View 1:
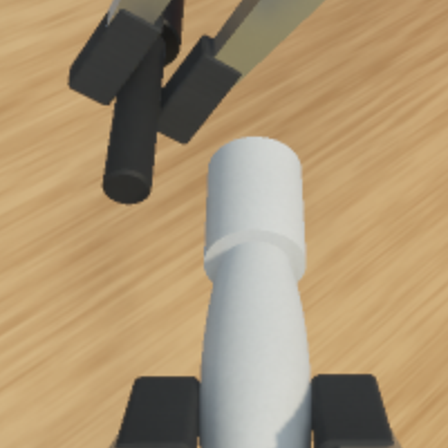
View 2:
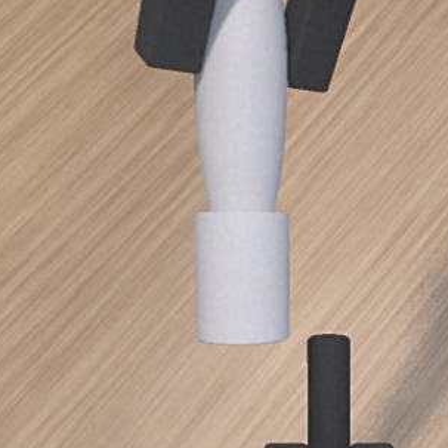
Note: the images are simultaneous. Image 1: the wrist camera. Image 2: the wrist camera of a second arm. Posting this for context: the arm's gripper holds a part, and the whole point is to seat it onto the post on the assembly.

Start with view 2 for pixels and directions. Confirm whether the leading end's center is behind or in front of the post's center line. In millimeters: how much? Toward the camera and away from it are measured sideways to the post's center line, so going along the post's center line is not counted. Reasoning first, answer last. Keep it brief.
View 2: leading end at (243, 338), post at (328, 336)
View 1: leading end at (254, 170), post at (126, 189)
Let g be the gap along the axis, d the offset away from view 2's camera, and s the offset to the right in view 2
s ≈ -16.4 mm
In view 2 it looks -0.2 mm out along the axis: 0.99 g + 0.15 d + 0.01 s = -0.2
In view 1 it looks -6.2 mm out along the axis: 0.71 g + 0.66 d - 0.25 s = -6.2
Solving: g = 2.8 mm, d = -18.6 mm
Answer: 18.6 mm in front
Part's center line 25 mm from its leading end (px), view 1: (255, 278)
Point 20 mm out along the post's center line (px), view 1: (115, 272)
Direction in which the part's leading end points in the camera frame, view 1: [-0.01, -0.68, 0.73]
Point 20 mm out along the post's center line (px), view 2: (328, 240)
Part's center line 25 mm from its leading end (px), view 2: (242, 197)
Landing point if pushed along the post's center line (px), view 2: (243, 353)
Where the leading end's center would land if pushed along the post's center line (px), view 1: (254, 159)
